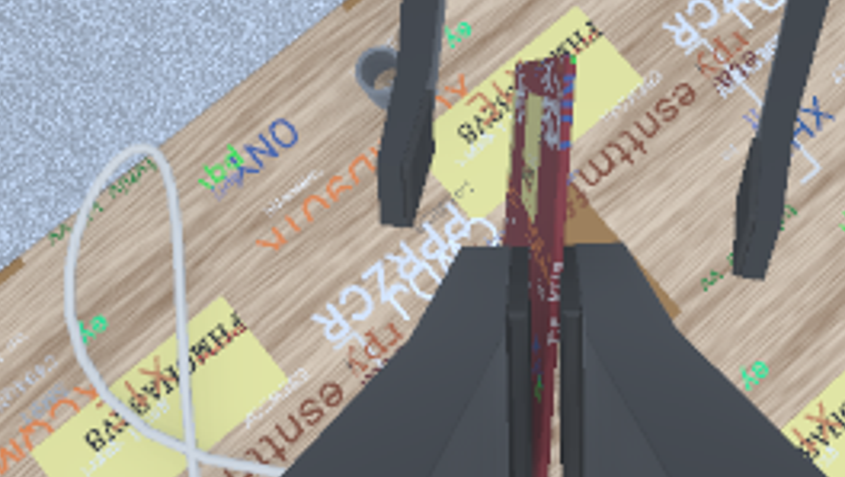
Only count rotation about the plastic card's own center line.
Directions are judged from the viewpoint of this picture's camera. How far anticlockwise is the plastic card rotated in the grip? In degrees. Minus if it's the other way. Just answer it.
-5

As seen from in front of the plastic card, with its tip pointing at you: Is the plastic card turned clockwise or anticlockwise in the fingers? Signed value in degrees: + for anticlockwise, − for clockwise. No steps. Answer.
5

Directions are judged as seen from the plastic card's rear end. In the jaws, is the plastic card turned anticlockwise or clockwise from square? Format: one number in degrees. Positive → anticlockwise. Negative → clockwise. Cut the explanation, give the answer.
-5
